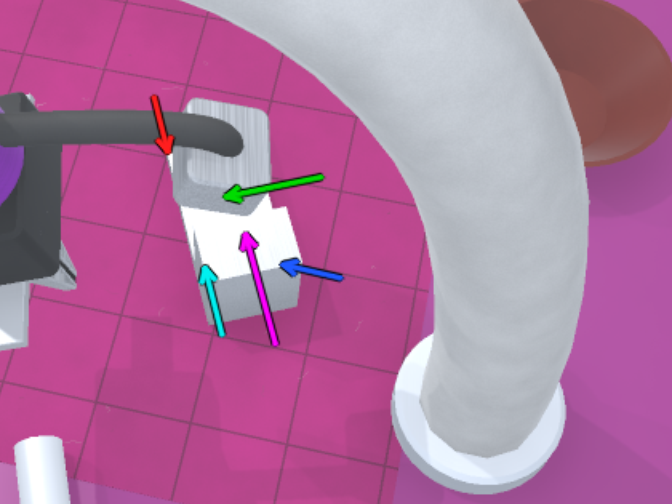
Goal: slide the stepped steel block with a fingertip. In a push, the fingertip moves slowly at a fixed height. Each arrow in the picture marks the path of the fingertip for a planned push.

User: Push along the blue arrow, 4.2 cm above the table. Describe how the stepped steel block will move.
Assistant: It slides, and turns clockwise by about 10° (seen from above).

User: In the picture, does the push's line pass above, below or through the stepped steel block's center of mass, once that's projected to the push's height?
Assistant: Below it

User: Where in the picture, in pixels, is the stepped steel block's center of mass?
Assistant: (237, 240)

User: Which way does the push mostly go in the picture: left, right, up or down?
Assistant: left
